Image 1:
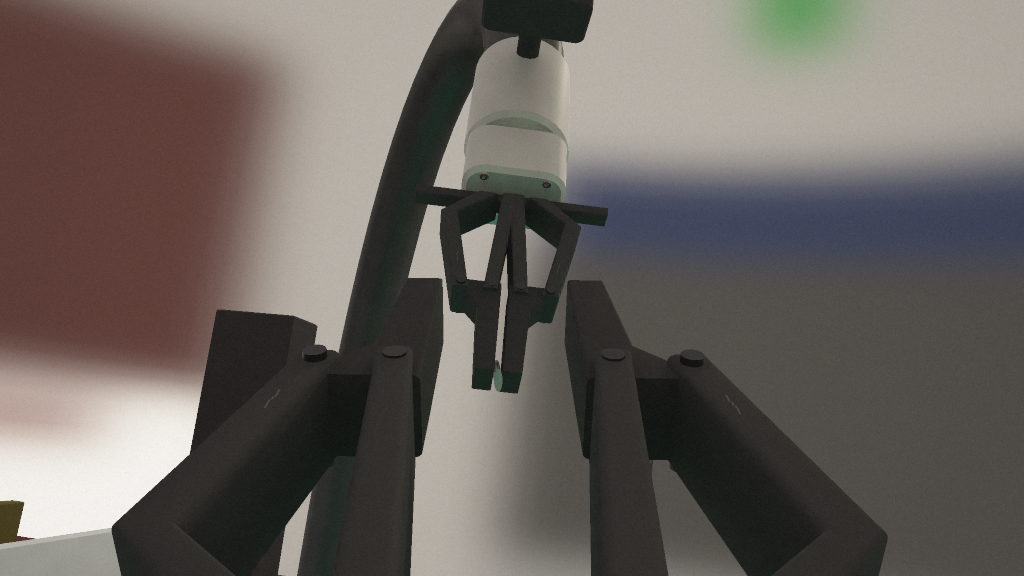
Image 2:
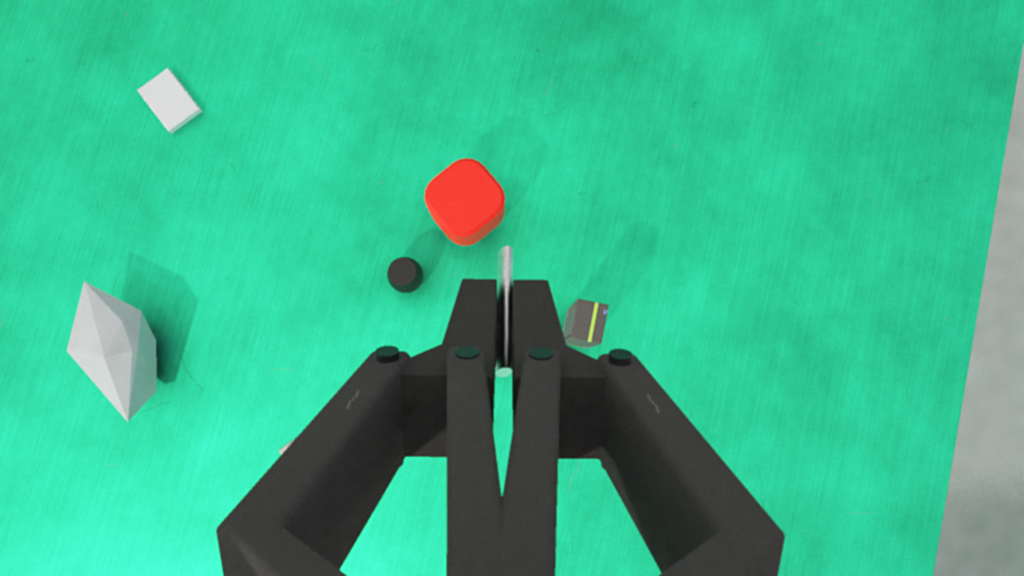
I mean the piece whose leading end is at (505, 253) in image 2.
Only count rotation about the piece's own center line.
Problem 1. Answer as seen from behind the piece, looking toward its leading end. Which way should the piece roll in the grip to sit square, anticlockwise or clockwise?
anticlockwise

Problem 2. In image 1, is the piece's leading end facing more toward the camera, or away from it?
toward

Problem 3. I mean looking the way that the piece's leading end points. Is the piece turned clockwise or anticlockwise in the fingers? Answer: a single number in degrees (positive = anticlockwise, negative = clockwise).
-7
